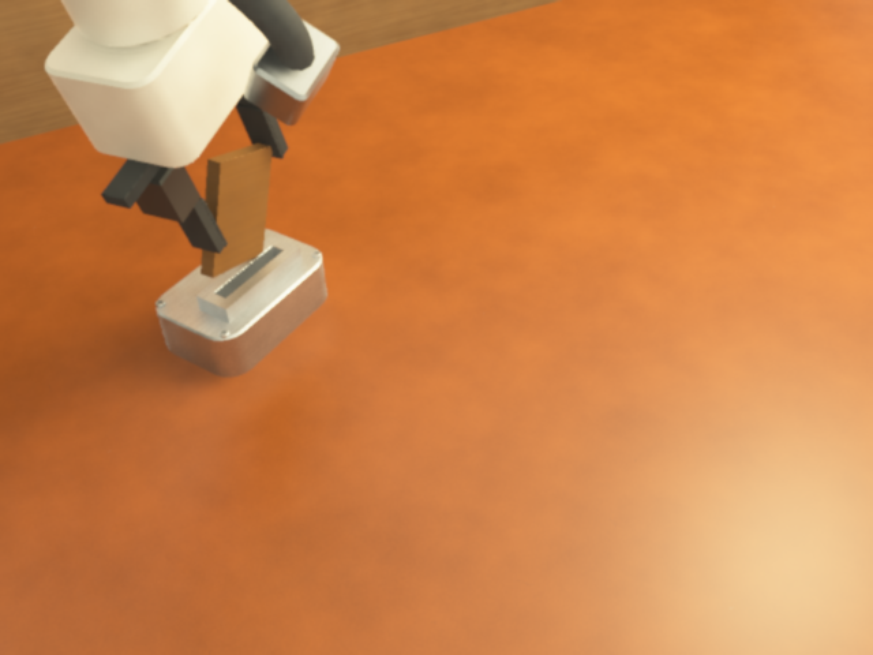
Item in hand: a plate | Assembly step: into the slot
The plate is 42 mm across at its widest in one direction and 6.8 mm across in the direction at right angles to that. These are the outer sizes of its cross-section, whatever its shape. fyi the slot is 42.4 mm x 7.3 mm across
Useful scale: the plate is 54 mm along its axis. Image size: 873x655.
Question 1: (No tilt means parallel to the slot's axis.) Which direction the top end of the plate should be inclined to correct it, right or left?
It should be inclined to the left.
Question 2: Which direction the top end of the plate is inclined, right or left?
It is inclined to the right.
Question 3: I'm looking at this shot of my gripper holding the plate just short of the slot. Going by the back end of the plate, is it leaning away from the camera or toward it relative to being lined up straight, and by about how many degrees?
Away from the camera, 14°
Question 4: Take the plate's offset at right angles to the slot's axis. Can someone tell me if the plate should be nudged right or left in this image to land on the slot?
It should be nudged right.
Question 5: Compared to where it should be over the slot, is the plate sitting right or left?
left
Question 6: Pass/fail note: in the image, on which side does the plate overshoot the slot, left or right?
Left
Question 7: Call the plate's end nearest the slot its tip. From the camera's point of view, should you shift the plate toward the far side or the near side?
The far side
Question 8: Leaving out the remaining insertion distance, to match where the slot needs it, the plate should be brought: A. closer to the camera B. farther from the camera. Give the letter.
B
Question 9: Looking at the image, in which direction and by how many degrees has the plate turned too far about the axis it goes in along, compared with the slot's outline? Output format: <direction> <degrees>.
counterclockwise 9
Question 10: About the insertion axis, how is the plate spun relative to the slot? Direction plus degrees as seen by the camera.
CCW 9°
